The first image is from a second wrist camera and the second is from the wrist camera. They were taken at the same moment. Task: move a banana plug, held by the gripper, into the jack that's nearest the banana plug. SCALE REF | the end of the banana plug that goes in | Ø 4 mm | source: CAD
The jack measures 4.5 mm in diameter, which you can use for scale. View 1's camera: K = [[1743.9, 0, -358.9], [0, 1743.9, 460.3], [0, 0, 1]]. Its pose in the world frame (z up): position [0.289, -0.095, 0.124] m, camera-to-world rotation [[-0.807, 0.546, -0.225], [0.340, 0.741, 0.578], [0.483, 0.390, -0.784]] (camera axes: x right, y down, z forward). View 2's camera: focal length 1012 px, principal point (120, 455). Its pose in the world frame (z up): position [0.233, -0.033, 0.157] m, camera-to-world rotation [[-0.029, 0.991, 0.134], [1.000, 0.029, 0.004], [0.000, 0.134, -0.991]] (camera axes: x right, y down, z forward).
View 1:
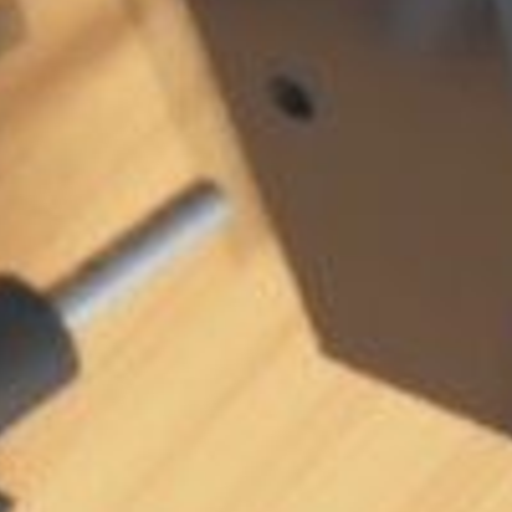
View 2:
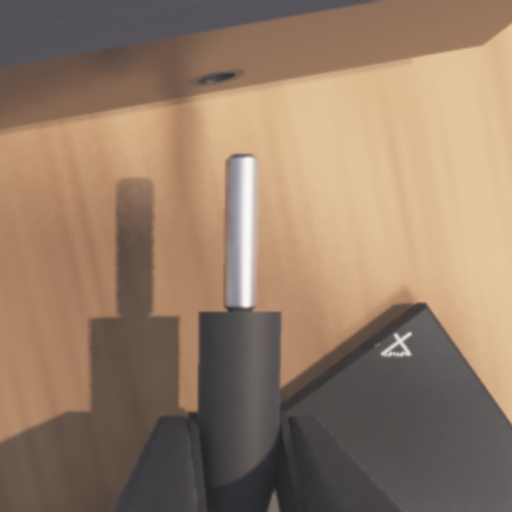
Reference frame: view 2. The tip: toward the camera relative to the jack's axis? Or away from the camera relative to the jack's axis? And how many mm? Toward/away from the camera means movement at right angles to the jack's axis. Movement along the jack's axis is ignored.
Toward, 0.1 mm
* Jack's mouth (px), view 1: (289, 97)
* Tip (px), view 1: (215, 194)

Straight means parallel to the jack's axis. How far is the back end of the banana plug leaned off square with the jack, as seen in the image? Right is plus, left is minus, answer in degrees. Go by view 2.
-9.4°

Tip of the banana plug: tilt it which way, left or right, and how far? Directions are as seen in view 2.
9.4° to the left
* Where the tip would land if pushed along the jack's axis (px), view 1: (298, 114)
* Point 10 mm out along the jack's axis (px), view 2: (229, 165)
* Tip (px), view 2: (242, 155)
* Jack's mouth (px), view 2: (216, 77)
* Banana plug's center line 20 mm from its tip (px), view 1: (13, 343)
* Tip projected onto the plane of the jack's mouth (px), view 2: (230, 74)
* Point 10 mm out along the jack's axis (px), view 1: (197, 186)
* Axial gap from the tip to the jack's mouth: 9.1 mm
